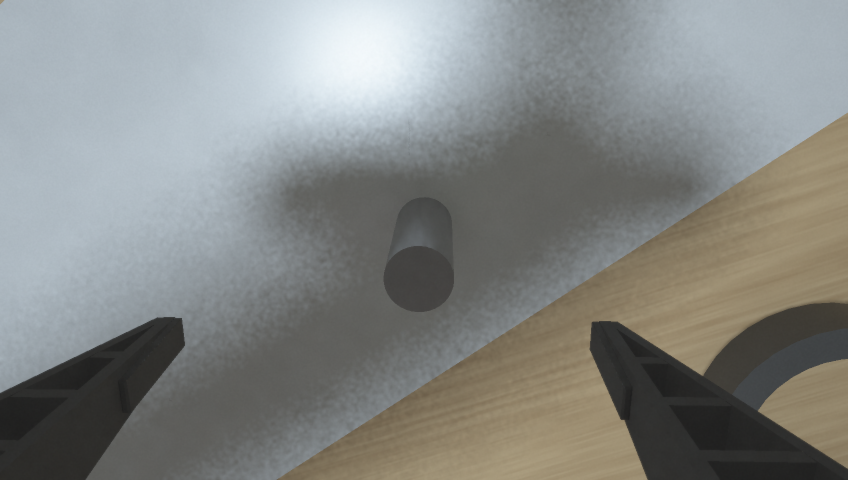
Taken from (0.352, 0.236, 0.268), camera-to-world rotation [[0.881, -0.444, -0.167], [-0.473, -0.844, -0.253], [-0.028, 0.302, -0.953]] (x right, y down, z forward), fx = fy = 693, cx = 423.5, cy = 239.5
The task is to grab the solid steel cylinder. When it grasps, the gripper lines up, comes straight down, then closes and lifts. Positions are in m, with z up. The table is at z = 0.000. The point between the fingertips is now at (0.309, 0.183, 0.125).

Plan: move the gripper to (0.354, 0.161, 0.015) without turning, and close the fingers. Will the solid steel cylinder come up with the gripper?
No.
